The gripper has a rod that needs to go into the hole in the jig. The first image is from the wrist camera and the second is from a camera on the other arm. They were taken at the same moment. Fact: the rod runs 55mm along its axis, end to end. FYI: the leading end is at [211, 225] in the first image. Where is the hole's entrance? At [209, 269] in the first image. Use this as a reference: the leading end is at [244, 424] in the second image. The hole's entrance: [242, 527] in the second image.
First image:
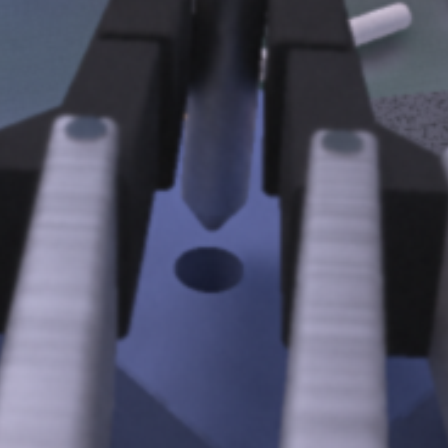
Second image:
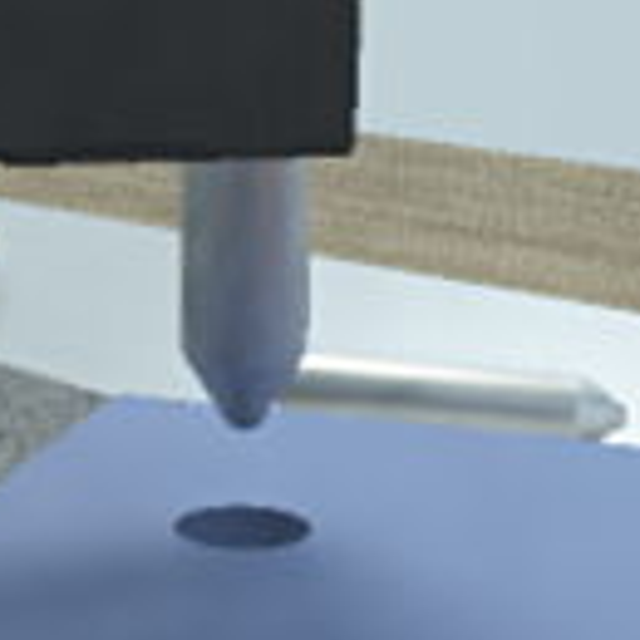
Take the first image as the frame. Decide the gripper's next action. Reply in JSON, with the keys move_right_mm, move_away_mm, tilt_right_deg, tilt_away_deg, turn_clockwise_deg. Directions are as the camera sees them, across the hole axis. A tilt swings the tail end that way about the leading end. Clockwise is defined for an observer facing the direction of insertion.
{"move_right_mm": 0.0, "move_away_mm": 0.1, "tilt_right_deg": -1, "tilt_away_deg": 2, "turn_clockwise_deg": 0}

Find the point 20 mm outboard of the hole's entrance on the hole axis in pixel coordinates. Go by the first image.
[214, 176]

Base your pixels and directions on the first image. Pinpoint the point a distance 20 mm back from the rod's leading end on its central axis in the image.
[219, 131]

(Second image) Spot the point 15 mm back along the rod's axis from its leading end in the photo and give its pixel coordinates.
[244, 264]

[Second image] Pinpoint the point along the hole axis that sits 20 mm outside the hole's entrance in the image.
[248, 313]

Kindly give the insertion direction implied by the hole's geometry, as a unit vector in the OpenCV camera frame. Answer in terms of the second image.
[-0.02, 0.99, 0.13]

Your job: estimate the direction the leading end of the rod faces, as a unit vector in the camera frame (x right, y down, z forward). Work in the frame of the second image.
[0.00, 0.99, 0.17]

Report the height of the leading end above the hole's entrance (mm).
9.7

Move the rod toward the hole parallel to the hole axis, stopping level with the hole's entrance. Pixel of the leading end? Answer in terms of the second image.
[242, 527]

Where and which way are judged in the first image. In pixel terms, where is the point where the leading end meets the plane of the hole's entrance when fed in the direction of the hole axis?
[209, 269]
